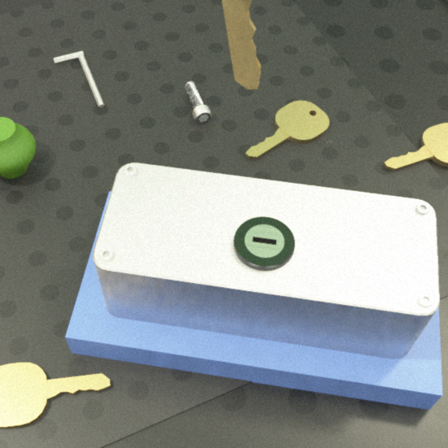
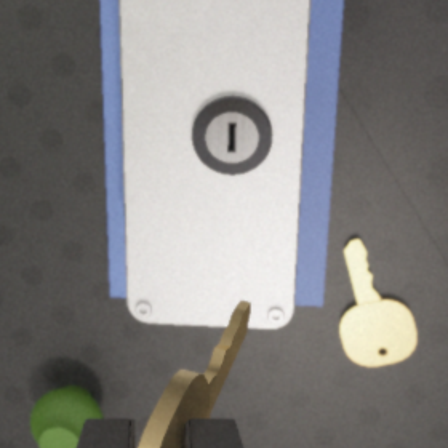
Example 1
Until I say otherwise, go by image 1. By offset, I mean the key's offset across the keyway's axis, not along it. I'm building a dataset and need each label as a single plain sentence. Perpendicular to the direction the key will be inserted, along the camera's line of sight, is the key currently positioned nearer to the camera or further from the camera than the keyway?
It is positioned nearer to the camera.

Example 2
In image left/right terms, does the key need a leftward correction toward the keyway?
No

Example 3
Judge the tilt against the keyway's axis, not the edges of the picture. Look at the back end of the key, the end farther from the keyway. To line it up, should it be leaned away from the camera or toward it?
Toward it

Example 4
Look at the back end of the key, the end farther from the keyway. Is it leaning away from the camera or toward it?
Away

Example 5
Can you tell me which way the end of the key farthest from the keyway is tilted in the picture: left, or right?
Left

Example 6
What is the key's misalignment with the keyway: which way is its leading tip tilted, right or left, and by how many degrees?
Right, 13.3 degrees

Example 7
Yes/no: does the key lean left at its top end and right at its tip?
yes
